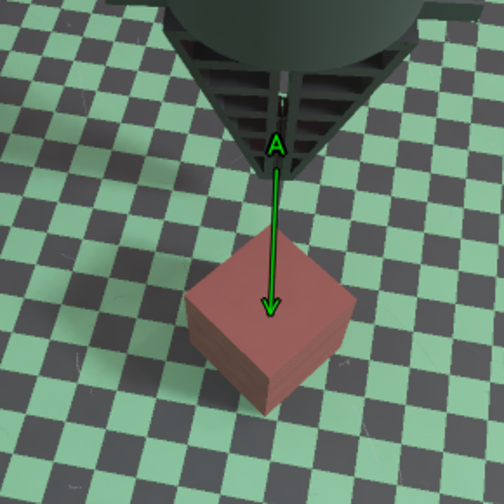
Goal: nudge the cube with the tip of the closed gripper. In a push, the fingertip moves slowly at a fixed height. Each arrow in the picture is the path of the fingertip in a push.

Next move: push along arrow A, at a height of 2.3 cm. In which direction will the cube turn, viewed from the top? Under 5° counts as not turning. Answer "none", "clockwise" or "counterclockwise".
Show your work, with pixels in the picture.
The push goes from (276, 169) to (270, 313).
In the picture, it goes mostly down.
The center of mass is at (267, 322). Projected to the push's height, it's at (268, 314).
The push's line passes through the center of mass.
Pushing down, through the center of mass, slides it with almost no turn.
Answer: none
